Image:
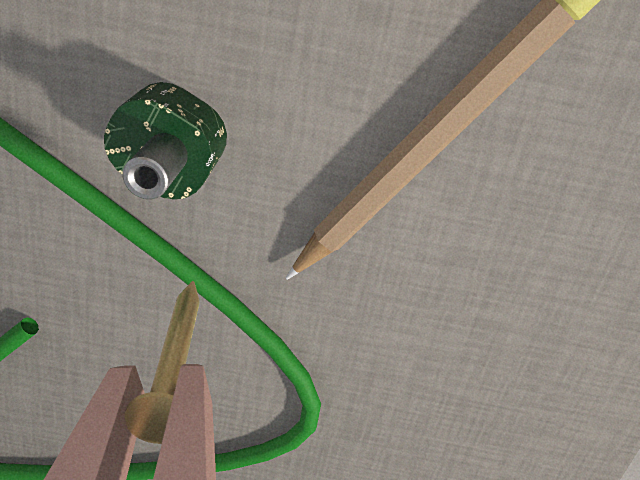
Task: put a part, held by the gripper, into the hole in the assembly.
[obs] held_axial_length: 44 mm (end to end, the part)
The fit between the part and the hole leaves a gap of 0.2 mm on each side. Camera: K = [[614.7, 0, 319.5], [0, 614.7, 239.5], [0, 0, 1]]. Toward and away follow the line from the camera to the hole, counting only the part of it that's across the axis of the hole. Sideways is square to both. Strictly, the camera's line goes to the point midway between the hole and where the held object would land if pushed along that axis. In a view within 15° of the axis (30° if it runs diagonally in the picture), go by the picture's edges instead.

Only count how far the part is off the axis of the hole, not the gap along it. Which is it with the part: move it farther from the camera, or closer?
Move it closer to the camera, 15.8 mm.

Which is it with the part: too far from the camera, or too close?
Too far from the camera, 15.8 mm.

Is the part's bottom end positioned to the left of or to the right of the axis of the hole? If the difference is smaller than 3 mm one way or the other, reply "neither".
right

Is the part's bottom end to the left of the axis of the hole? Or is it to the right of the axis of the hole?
right

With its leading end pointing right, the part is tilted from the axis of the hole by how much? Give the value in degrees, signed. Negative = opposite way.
-6
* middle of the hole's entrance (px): x=144, y=179
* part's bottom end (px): x=192, y=282
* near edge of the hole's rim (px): x=149, y=170
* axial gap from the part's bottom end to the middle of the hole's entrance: 1.9 mm
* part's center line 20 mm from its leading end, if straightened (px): x=166, y=334
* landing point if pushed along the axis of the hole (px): x=195, y=278
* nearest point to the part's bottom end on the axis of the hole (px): x=141, y=182
